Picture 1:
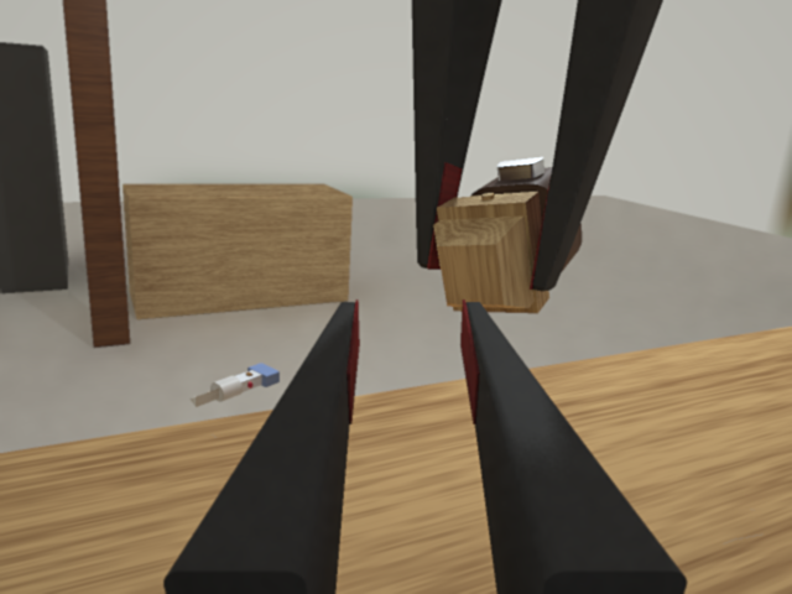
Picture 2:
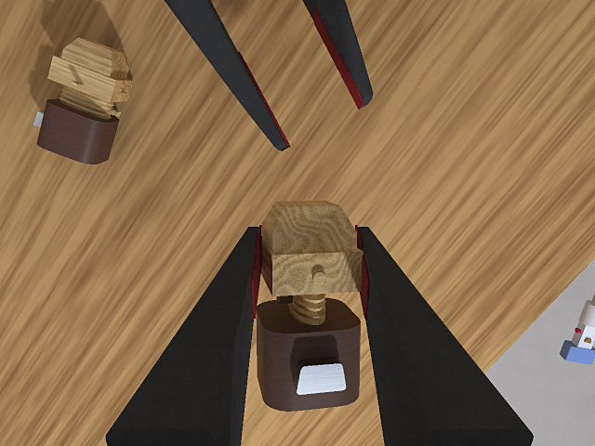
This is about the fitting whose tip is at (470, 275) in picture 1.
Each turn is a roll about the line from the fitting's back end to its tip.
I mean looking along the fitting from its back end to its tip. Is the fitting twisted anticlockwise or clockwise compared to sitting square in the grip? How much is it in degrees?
Clockwise, 11°

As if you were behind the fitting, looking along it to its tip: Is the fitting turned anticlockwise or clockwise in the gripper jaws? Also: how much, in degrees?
Clockwise, 11°

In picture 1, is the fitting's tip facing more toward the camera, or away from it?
Toward
